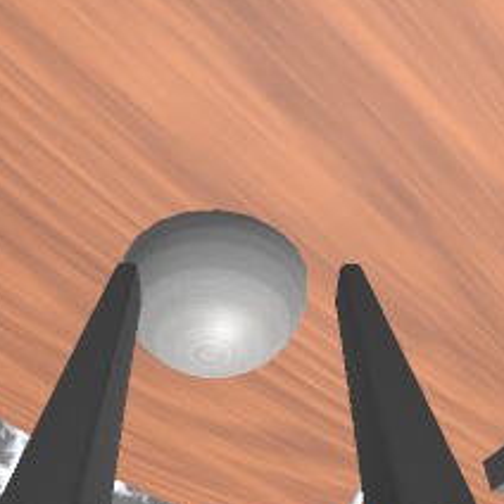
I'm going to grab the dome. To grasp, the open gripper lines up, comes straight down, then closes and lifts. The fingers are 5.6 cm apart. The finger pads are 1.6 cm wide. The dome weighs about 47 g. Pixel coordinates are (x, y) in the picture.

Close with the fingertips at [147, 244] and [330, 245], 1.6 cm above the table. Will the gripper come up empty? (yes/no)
yes
